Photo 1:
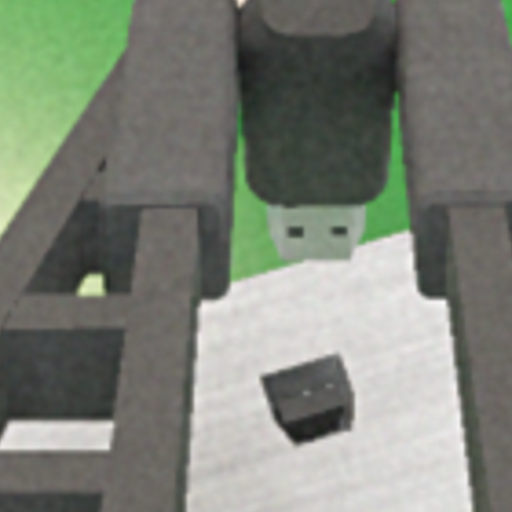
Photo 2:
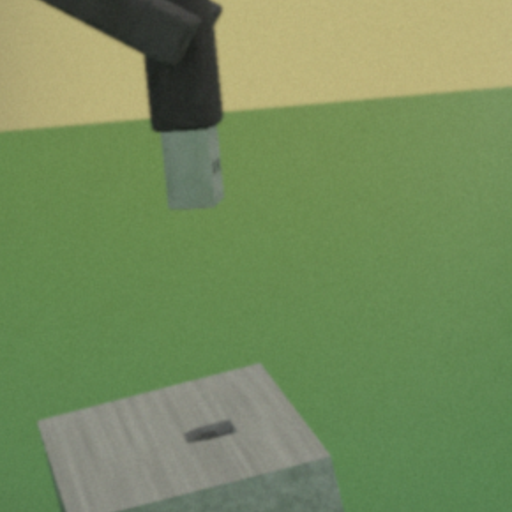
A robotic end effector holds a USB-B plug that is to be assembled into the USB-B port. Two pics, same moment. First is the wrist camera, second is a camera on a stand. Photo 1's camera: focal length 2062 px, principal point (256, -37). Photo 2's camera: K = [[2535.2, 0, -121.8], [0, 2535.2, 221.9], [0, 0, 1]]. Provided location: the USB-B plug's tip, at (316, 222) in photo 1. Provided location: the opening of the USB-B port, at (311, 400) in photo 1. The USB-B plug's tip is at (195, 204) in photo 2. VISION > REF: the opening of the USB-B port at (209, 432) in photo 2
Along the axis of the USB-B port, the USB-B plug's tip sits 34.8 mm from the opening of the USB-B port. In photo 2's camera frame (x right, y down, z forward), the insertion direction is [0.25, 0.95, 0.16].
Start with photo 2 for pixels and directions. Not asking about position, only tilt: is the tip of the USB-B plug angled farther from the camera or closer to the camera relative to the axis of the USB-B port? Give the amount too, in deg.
closer, 2°
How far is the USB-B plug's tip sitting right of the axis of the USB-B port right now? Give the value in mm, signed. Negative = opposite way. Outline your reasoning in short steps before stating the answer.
Tip at (195, 204), USB-B port at (209, 432)
Gap along the axis ≈ 34.8 mm
Pushed straight in, it lands at (249, 421)
Its miss has a component of 40.9 px right
Scale that way ≈ 6.58 px/mm
Offset = 40.9 / 6.58 = 6.2 mm
Answer: +6.2
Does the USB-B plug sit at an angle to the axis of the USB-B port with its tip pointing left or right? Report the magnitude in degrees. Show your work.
Tip at (195, 204)
30 mm back along its center line: (175, 6)
If it were straight, that would be at (148, 12)
The difference has a component of 27.8 px right
At about 6.76 px/mm, that's 27.8 / 6.76 = 4.1 mm
Its rear end leans asin(4.1 / 30) = 8° that way, so its tip points left
Answer: left, 8°
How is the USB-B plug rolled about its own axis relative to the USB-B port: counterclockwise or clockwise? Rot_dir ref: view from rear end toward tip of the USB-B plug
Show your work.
Across its tip, its midline runs from (172, 206) to (219, 203)
Matched to the USB-B port, that would run from (171, 207) to (219, 201)
So it's rolled about 18° clockwise
Answer: clockwise
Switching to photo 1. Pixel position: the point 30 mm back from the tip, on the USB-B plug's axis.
(317, 32)
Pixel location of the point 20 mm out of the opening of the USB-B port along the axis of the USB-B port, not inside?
(327, 342)
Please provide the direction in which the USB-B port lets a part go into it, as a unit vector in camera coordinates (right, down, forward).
[-0.04, 0.45, 0.89]
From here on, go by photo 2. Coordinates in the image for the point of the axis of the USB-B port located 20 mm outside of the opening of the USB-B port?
(178, 308)
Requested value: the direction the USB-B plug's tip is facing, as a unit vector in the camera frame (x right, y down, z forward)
[0.12, 0.98, 0.14]
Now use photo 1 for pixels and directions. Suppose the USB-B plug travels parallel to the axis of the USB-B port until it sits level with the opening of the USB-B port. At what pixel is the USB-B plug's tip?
(291, 340)
